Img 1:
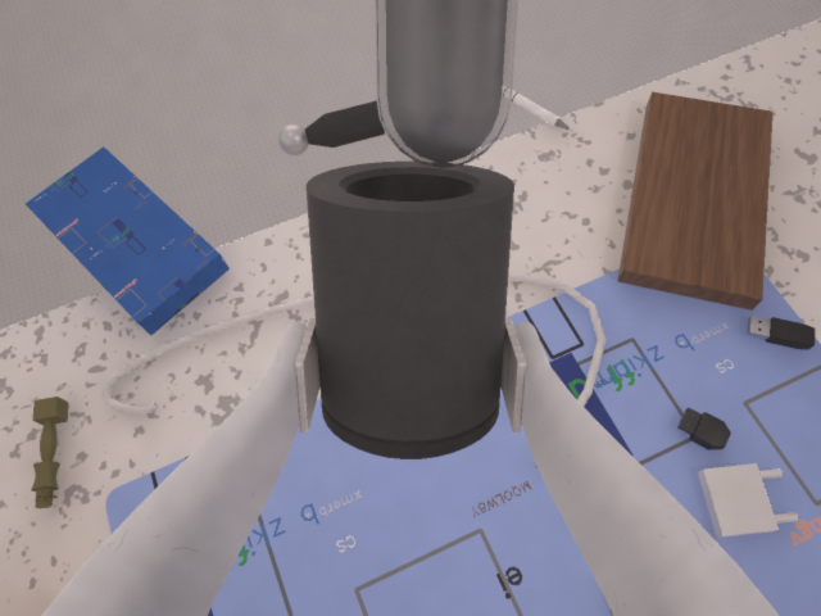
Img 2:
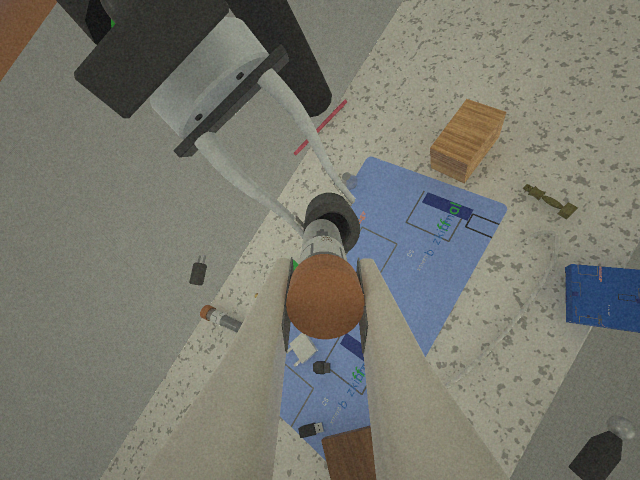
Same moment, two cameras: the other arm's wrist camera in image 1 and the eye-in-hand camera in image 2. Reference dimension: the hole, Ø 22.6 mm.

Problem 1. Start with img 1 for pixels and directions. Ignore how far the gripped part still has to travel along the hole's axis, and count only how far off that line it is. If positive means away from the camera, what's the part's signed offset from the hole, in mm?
-3.8 mm
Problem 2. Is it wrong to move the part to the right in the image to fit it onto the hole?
Yes
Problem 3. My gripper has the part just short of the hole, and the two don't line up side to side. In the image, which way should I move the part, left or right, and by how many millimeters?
Left, 5.4 mm
